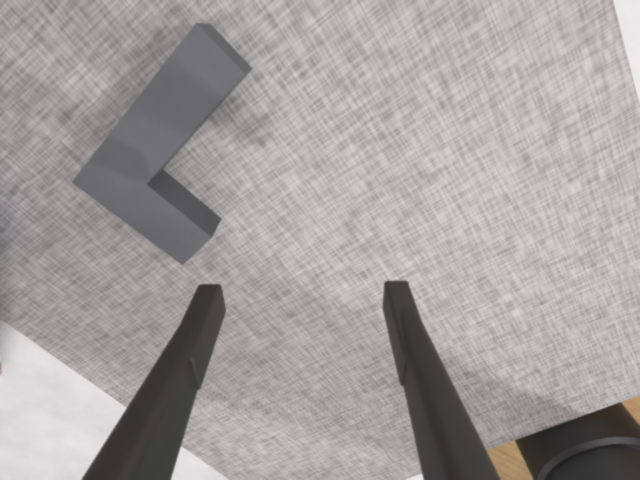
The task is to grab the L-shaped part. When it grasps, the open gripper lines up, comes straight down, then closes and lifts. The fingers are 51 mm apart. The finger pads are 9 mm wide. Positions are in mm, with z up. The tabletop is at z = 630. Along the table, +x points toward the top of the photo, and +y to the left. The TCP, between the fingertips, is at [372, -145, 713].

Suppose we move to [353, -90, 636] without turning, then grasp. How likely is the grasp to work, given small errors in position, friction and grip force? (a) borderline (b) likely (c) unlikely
c

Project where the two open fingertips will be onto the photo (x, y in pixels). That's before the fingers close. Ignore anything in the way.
[156, 236] and [253, 234]

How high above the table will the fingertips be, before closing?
6 mm
